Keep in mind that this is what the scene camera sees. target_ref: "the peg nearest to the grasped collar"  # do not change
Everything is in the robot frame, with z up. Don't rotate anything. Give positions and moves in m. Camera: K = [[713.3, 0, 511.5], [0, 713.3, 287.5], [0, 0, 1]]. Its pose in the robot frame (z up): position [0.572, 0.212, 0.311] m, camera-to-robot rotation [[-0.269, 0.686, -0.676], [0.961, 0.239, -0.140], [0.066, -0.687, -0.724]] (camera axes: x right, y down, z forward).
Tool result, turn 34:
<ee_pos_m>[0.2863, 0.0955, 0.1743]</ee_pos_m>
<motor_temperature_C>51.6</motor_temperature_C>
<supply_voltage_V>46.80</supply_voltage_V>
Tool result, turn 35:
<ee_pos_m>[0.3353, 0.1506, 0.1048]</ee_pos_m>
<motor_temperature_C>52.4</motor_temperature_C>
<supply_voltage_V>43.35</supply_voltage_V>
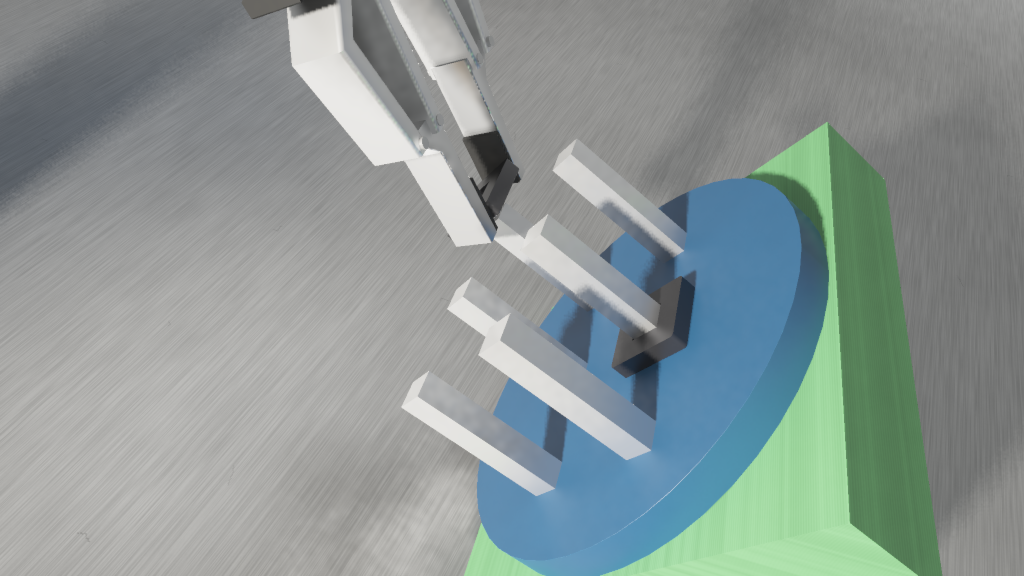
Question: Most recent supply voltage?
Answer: 43.35 V
